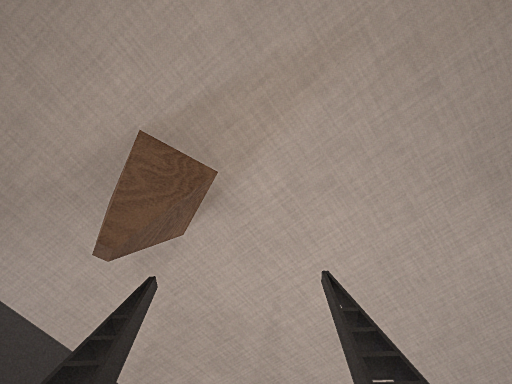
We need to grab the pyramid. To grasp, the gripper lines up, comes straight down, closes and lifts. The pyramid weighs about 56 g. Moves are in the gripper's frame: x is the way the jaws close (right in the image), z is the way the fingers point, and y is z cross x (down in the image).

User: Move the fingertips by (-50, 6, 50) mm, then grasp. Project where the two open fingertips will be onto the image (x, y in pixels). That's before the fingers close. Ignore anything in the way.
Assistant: (107, 240) and (226, 236)

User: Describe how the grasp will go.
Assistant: It slips out as the fingers close.
